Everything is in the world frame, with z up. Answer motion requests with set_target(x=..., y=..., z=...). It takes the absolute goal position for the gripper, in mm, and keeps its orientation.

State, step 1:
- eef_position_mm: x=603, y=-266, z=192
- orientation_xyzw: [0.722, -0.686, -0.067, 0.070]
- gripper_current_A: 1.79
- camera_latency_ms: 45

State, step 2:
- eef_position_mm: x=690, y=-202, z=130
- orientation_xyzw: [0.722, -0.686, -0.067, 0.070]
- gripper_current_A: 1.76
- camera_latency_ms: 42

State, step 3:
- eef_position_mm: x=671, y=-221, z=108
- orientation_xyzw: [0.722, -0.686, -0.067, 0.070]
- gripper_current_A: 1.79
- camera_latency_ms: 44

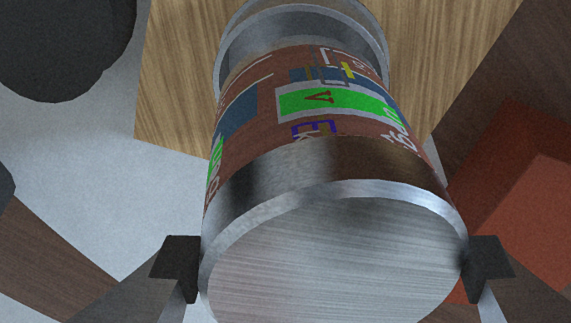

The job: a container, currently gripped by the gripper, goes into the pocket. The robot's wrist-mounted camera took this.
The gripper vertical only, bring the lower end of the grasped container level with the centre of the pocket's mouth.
set_target(x=671, y=-221, z=96)

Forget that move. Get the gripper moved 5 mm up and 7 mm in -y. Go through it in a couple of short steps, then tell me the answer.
Now at x=671, y=-221, z=108
Move by x=0, y=-7, z=5
x: 671 + 0 = 671
y: -221 - 7 = -228
z: 108 + 5 = 113
Answer: set_target(x=671, y=-228, z=113)

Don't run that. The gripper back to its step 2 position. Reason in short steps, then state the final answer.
Now at x=671, y=-221, z=108
Move by x=19, y=19, z=22
x: 671 + 19 = 690
y: -221 + 19 = -202
z: 108 + 22 = 130
Answer: set_target(x=690, y=-202, z=130)
